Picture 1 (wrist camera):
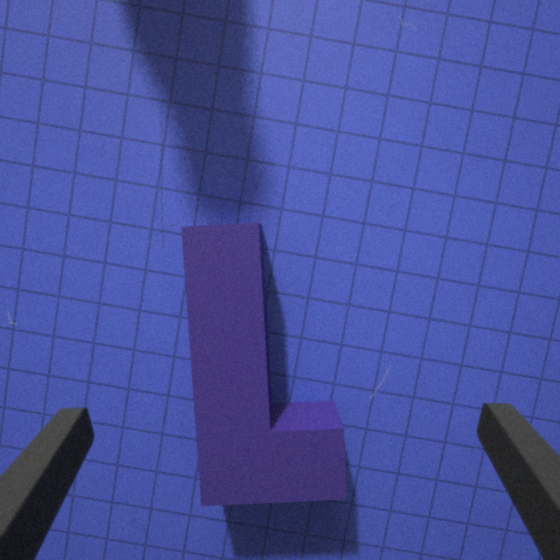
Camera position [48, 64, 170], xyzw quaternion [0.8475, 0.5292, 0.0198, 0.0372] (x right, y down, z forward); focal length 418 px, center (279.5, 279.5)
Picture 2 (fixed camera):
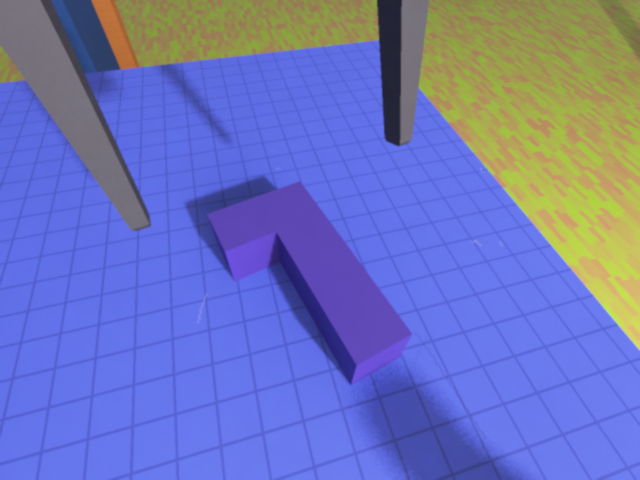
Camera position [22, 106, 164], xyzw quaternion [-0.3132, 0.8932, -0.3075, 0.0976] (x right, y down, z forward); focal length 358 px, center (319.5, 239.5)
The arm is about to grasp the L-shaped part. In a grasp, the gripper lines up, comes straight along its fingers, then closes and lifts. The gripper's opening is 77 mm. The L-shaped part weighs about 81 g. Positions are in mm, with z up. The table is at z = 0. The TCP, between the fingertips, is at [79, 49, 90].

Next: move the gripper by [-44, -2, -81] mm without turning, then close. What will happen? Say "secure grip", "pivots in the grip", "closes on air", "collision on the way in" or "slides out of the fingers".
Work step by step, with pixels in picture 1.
Open fingertips: [128, 235] and [328, 232]
Their height above the table: 9 mm
Way in: clear.
The fingers overlap it by 21 mm from their tips.
Width at the pads: 26 mm
Once gripped, the pads press on it head-on.
Weight: about 81 g
Center of mass: [248, 376]
The pads can hold that.
Answer: secure grip

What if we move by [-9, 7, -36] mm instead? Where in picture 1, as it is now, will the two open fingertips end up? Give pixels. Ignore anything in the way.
[157, 330] and [431, 326]

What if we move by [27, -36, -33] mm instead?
[76, 509] and [347, 507]

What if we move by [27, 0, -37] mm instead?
[192, 449] and [457, 446]
